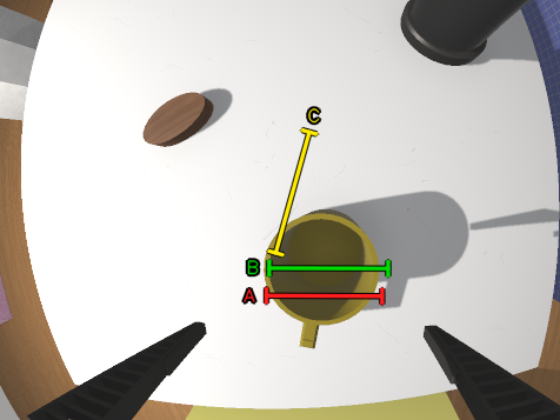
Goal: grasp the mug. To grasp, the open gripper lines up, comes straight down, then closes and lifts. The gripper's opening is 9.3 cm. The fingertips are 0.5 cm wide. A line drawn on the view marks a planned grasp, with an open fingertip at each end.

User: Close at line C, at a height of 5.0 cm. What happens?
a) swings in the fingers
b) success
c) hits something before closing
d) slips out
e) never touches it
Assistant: c
